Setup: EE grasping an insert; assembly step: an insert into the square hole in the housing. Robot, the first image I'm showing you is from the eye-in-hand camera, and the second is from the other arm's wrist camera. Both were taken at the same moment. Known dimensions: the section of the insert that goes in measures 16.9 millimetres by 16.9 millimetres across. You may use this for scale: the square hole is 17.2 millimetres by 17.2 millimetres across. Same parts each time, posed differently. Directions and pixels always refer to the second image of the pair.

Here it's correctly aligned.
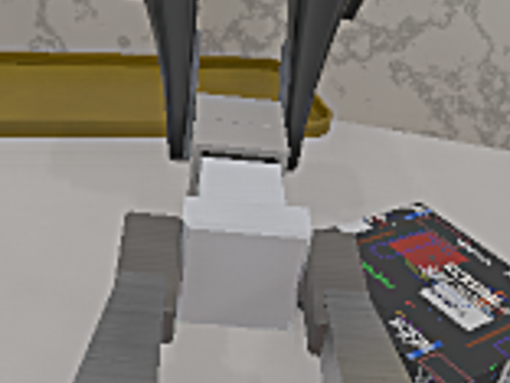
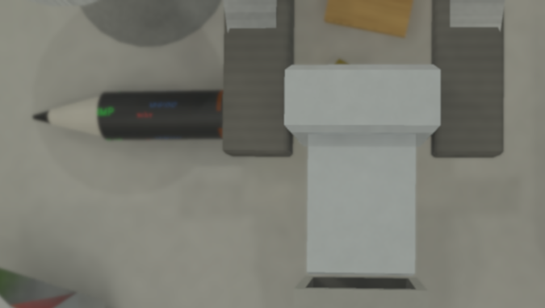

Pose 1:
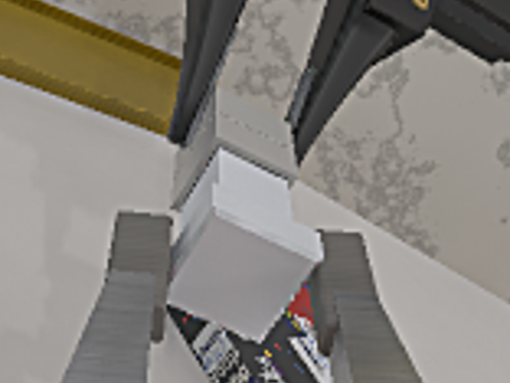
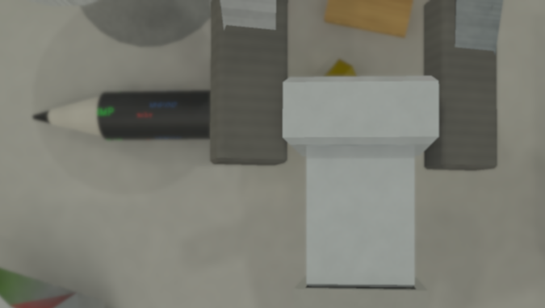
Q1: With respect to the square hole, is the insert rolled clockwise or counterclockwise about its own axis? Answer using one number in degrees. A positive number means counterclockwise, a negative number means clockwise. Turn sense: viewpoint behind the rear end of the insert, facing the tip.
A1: 0

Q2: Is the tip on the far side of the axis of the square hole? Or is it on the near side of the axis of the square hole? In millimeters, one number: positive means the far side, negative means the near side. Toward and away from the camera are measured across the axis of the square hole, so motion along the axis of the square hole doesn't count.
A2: 0.0

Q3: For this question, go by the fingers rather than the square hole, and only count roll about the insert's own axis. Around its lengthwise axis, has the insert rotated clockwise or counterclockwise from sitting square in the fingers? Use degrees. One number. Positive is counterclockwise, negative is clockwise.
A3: -22

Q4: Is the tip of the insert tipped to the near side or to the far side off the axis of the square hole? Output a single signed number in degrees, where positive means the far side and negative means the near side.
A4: 0
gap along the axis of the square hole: 0.2 mm

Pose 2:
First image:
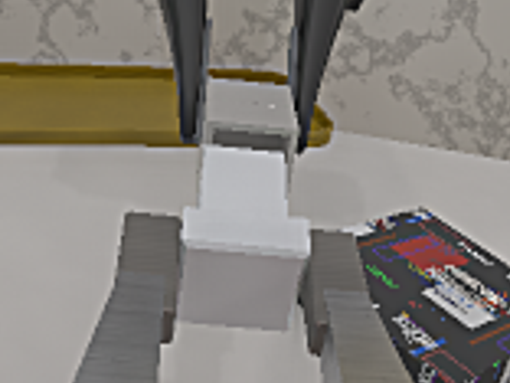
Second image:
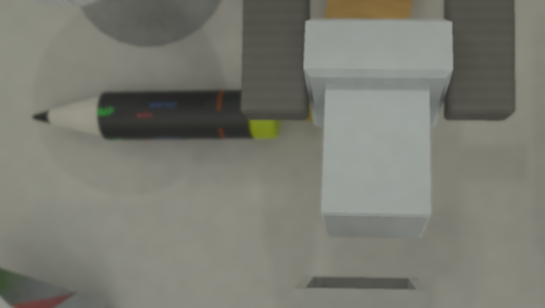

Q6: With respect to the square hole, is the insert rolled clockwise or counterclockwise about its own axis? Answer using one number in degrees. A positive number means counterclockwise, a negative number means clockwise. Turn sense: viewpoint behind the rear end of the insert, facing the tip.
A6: 0

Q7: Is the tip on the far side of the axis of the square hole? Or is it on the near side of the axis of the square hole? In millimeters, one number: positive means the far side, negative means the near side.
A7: -1.8

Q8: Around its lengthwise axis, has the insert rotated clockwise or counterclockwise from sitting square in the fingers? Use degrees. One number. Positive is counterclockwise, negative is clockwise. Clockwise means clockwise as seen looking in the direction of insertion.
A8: 0

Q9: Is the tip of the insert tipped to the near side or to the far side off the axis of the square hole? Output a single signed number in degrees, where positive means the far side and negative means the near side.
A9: -14
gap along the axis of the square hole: 9.3 mm

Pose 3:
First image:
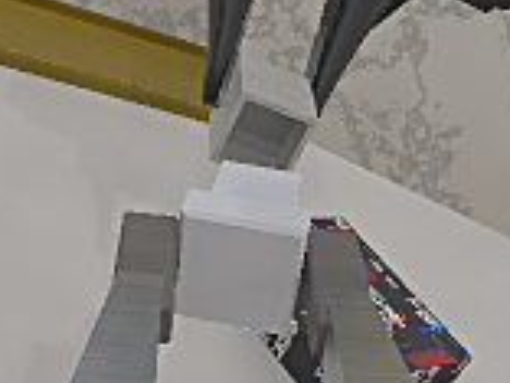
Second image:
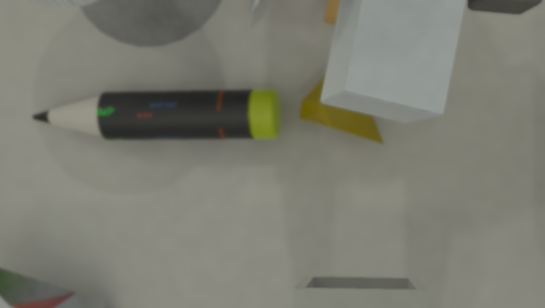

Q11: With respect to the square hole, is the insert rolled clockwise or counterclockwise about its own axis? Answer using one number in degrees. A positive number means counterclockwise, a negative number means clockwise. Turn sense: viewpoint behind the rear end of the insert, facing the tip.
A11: 17

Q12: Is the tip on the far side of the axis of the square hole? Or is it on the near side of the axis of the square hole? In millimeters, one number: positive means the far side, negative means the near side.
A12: 1.0

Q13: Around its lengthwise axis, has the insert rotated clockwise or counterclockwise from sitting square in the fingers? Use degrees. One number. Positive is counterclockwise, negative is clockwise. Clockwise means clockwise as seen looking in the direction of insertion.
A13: 0

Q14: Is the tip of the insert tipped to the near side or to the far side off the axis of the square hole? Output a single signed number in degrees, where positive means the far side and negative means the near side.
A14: 0
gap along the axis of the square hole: 29.4 mm

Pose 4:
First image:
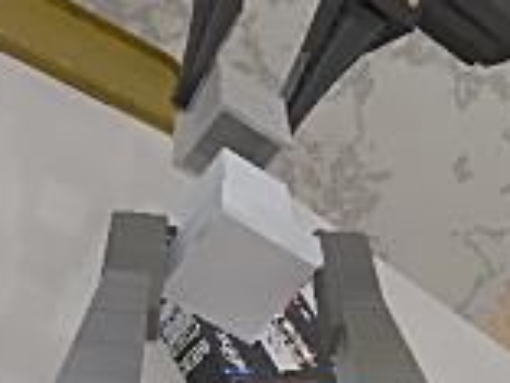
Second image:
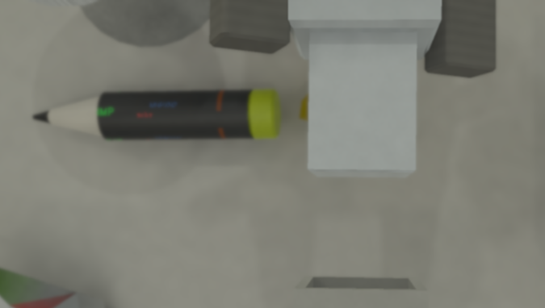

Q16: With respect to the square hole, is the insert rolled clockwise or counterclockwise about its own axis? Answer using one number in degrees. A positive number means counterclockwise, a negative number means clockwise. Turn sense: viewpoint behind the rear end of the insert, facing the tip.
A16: 0

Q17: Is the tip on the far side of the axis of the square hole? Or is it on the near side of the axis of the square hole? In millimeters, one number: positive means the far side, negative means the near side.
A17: 0.0

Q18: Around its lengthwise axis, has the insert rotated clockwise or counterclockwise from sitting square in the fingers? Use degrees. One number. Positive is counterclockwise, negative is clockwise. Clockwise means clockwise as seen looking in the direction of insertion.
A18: -28

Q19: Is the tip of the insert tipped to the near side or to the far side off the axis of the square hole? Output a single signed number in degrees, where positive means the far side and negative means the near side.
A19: 0
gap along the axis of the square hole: 18.2 mm
